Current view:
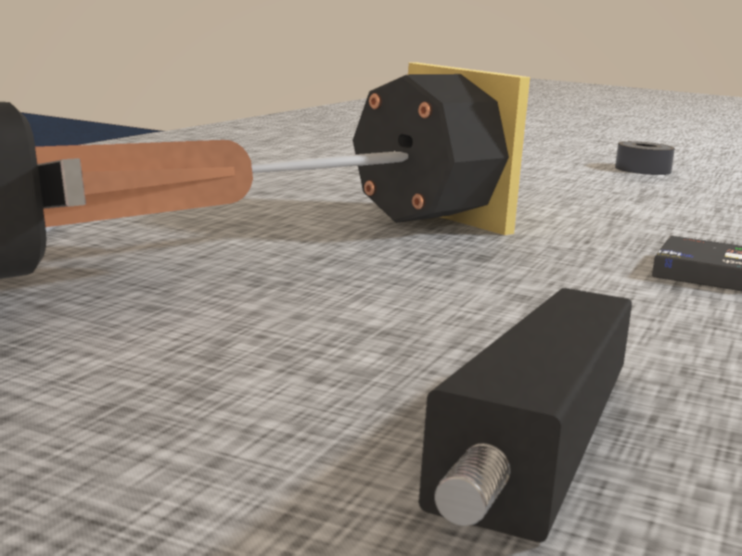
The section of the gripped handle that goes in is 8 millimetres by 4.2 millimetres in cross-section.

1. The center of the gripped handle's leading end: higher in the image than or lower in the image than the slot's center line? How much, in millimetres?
Lower, 6.5 mm

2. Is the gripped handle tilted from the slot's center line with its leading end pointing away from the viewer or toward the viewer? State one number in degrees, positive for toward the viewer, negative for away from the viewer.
0

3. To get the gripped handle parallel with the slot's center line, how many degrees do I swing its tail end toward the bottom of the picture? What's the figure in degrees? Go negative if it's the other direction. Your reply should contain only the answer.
0

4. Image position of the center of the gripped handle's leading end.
(404, 156)

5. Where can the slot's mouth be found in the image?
(405, 141)

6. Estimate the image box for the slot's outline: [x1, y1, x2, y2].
[397, 133, 412, 148]

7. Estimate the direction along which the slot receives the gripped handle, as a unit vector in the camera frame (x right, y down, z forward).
[0.75, -0.14, 0.65]

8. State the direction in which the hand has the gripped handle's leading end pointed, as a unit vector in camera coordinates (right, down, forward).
[0.75, -0.14, 0.65]

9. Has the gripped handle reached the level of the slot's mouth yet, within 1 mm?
Yes

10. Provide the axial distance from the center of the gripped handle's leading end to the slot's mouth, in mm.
0.6 mm

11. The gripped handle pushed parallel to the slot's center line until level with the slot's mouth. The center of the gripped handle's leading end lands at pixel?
(405, 156)
